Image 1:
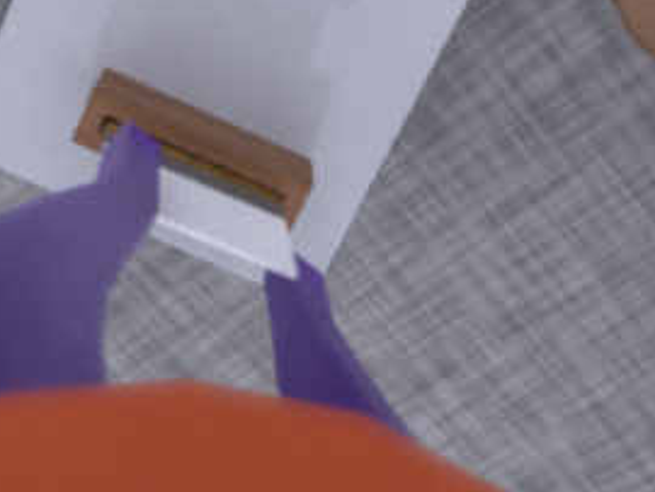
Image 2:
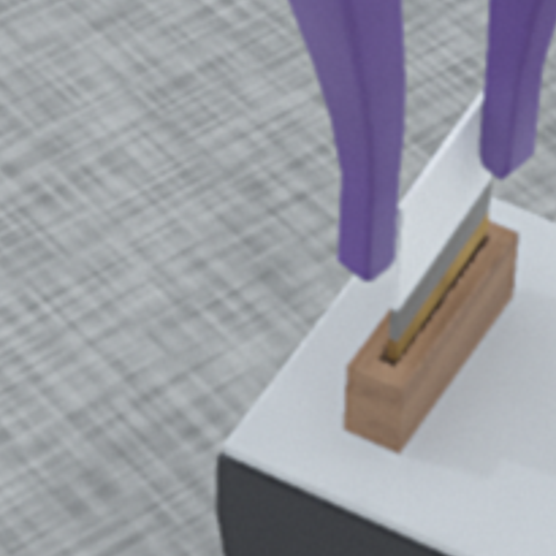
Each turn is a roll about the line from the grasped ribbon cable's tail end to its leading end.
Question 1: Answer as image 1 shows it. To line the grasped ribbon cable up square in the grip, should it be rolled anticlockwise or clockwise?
Clockwise
